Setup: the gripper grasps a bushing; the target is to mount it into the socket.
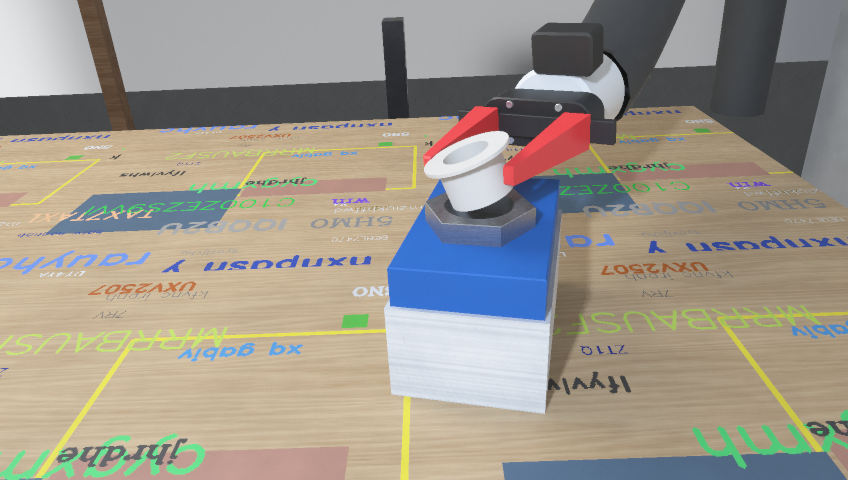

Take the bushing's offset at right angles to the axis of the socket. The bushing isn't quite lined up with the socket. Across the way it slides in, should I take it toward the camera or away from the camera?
away
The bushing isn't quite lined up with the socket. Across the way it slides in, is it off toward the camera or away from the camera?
toward
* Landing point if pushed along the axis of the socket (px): [483, 206]
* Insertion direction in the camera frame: [0.04, 0.89, 0.45]
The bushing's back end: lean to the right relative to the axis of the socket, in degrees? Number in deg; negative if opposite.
-21
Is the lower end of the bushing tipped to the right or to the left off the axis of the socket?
Right
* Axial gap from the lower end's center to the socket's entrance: 7.6 mm
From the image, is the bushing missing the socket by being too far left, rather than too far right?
No
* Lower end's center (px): [482, 194]
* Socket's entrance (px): [479, 204]
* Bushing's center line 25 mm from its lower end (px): [466, 154]
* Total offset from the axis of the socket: 3.9 mm
